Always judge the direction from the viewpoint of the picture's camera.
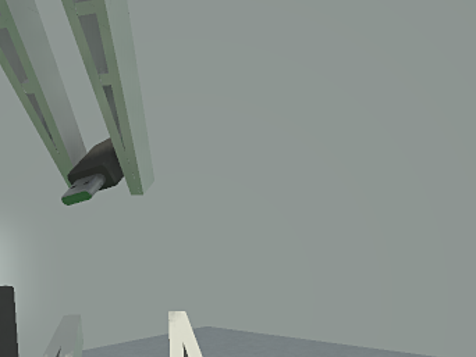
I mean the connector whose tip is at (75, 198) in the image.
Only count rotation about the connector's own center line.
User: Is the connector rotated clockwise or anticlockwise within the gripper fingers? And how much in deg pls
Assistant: 13° anticlockwise
